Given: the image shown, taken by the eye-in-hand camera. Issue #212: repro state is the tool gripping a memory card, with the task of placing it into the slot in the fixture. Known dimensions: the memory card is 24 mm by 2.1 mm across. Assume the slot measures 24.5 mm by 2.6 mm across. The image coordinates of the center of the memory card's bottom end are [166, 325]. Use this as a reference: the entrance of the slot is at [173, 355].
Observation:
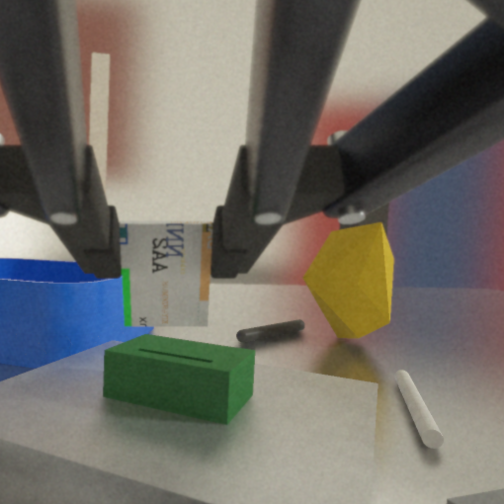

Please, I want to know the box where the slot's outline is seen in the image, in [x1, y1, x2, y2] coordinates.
[135, 348, 213, 362]
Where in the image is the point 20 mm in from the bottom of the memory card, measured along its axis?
[166, 263]
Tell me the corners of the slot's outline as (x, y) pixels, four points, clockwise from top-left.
[135, 350], [139, 348], [213, 360], [210, 362]
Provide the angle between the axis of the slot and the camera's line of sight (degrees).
75
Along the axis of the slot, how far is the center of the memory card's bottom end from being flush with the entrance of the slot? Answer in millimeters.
9.7 mm
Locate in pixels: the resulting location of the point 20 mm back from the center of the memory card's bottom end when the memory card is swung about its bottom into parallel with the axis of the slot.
[168, 256]
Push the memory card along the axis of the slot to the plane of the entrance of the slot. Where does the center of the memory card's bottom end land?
[164, 358]
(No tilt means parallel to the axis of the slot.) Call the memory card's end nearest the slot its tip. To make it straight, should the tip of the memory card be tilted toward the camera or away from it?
The tip should be tilted 23° toward the camera.
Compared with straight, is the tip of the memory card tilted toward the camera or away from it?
The tip is tilted 23° away from the camera.
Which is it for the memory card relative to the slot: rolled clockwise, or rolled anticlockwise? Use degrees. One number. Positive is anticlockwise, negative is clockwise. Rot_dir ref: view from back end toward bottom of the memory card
26
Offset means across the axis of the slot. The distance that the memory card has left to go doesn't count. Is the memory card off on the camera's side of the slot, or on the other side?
the camera's side
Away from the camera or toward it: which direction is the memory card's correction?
Away from the camera.
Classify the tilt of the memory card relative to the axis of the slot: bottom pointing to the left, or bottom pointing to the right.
right
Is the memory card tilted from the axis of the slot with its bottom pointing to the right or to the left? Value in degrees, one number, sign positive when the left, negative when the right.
-2
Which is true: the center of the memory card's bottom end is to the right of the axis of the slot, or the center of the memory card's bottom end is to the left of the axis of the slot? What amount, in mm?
2.6 mm left
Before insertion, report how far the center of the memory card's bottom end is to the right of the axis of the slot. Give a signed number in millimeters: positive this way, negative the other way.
-2.6
